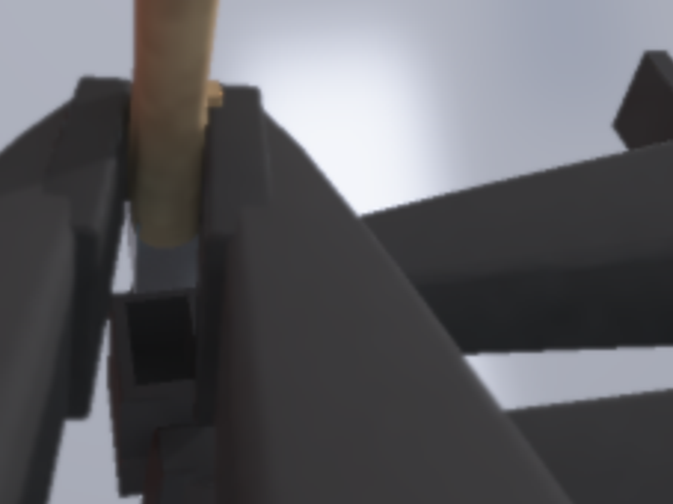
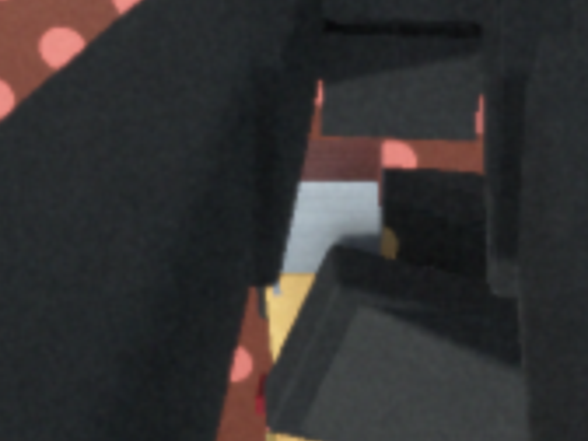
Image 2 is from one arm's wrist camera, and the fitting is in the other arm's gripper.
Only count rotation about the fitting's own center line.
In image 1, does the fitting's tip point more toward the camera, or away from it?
away

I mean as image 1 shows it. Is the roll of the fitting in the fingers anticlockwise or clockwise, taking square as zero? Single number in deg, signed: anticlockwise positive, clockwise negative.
+11

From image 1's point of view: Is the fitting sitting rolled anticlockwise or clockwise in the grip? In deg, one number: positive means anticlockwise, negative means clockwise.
+11
